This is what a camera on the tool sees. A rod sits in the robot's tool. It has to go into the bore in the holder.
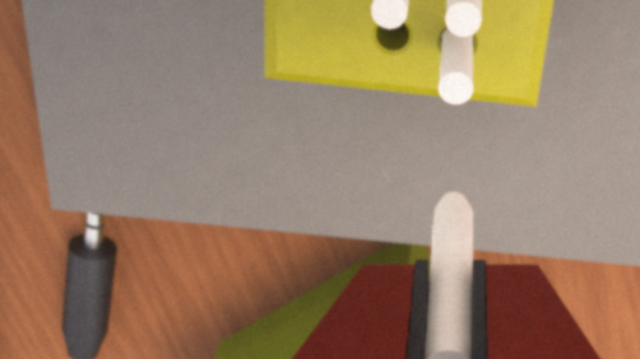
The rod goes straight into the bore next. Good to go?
No. Move the rod 9.1 mm left and 4.0 mm closer to the camera. Then slide it straight in.
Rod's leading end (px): (453, 202)
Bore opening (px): (392, 36)
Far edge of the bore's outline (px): (391, 51)
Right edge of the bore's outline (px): (409, 38)
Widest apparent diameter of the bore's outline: 34 px
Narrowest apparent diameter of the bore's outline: 32 px
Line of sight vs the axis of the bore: 22 deg
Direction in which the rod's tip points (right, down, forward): [0.00, -0.58, 0.81]
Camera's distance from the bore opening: 13.9 cm
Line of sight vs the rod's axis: 30 deg
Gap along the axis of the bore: 34.3 mm
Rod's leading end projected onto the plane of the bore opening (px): (458, 72)
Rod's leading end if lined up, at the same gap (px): (370, 159)
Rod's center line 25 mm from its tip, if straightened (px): (448, 348)
